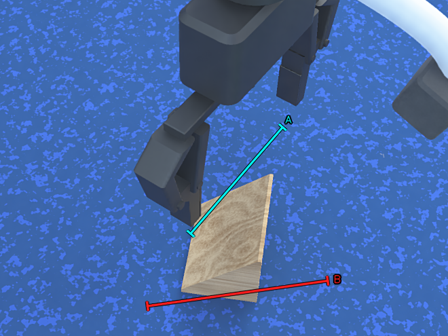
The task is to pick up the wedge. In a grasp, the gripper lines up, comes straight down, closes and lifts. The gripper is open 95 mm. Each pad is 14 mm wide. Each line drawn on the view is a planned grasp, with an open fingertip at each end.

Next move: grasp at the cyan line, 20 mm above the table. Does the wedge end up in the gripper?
No.
